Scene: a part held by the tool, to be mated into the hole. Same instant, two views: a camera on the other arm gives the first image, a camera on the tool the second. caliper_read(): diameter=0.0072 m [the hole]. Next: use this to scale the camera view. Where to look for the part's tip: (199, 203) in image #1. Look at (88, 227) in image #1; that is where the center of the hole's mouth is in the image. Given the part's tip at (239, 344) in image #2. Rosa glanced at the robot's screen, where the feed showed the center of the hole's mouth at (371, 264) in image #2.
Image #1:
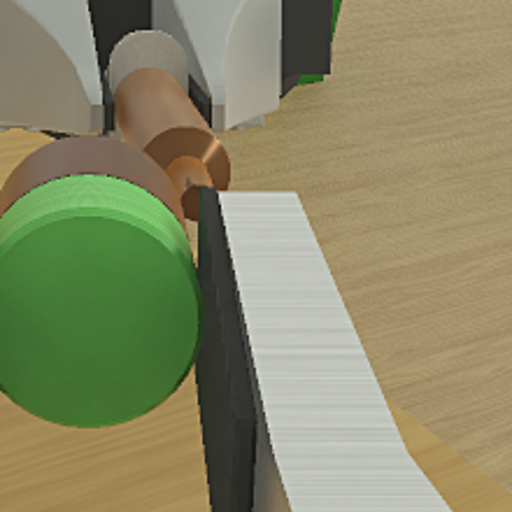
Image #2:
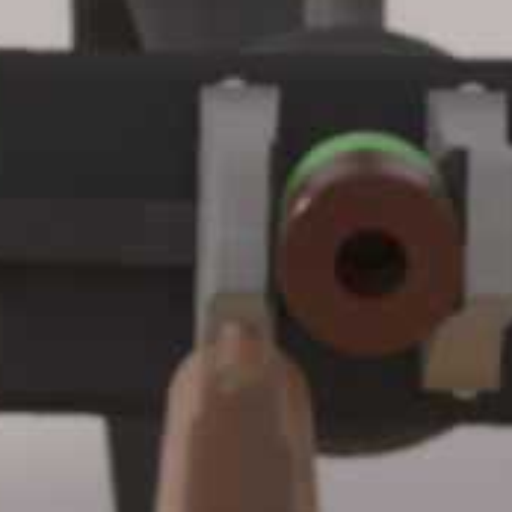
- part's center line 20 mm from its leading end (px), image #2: (238, 415)
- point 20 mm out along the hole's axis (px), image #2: (377, 310)
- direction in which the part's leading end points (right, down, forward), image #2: [0.00, -0.26, 0.97]
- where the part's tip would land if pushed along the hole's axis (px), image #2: (245, 293)
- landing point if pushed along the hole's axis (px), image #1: (214, 259)

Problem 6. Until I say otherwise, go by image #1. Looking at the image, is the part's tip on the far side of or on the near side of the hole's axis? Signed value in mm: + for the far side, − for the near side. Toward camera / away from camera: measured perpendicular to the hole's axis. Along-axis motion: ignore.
5

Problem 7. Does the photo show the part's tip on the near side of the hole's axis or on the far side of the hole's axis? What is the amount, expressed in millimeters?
5 mm to the far side

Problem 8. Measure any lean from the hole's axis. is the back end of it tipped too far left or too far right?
left

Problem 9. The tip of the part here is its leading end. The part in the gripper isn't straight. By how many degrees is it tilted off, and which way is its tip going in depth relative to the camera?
3°, tip toward the camera
